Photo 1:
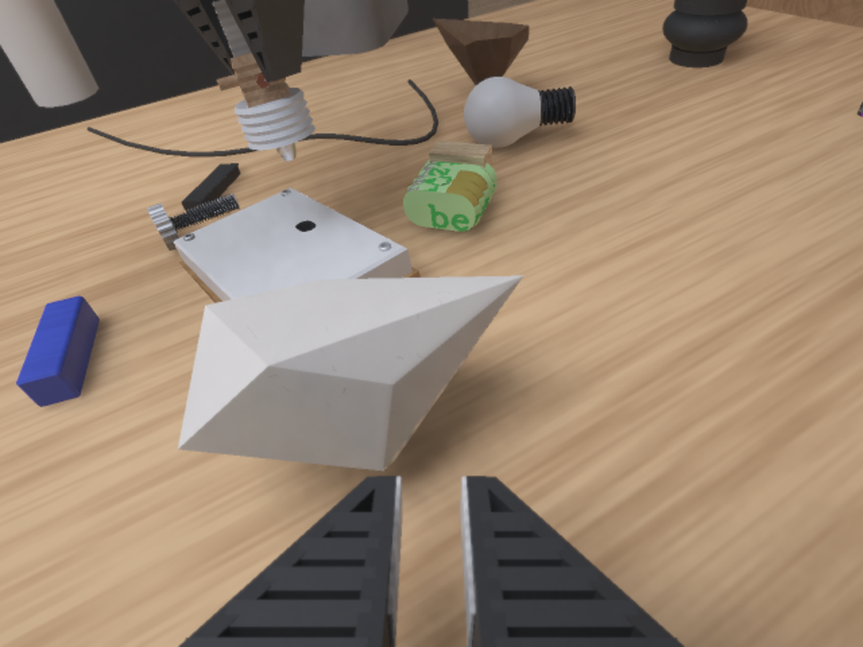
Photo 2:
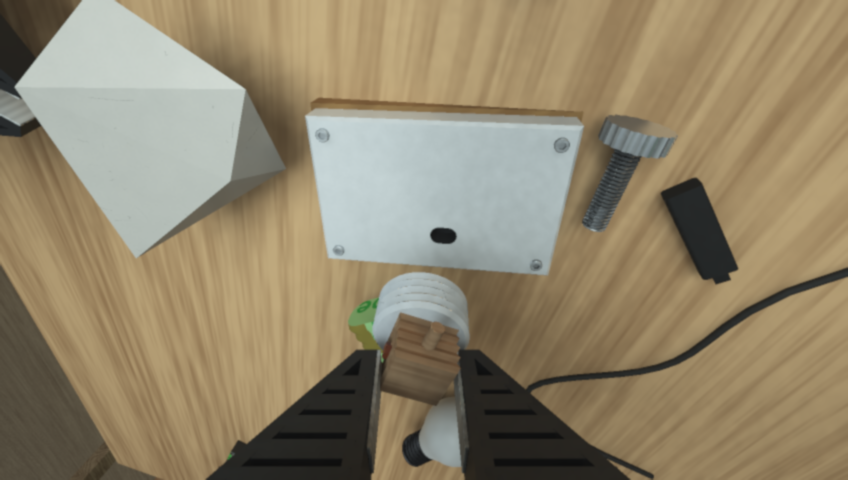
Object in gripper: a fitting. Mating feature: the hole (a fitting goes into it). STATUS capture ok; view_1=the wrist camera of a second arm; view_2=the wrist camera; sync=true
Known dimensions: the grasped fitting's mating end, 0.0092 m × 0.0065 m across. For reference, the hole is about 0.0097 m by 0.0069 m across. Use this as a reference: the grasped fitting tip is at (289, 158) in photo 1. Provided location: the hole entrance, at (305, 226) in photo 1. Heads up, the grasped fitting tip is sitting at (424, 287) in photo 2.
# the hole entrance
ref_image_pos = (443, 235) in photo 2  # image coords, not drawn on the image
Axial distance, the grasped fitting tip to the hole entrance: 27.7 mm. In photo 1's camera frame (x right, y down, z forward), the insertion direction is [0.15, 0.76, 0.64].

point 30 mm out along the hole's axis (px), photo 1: (279, 151)
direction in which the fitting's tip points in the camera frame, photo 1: [0.19, 0.78, 0.59]
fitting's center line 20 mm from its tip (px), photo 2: (420, 338)
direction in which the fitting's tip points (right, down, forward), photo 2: [0.07, -0.54, 0.84]
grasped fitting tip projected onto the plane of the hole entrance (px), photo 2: (433, 238)
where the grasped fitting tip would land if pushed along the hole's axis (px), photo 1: (313, 227)
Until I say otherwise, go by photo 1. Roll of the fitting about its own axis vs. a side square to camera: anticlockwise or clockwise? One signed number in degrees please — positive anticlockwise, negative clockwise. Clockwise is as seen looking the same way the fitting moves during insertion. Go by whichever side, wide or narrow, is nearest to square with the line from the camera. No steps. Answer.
2.2
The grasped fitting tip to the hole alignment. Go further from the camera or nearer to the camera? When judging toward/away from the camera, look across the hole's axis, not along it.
further
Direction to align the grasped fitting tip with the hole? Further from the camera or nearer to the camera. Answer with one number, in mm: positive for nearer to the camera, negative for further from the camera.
-3
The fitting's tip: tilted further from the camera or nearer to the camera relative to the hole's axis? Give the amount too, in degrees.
3.4 degrees nearer
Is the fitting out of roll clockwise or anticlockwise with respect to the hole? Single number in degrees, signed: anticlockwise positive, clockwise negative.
-19.2
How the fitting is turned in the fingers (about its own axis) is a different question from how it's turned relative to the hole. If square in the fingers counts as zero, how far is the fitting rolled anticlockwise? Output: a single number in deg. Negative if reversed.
-19.2
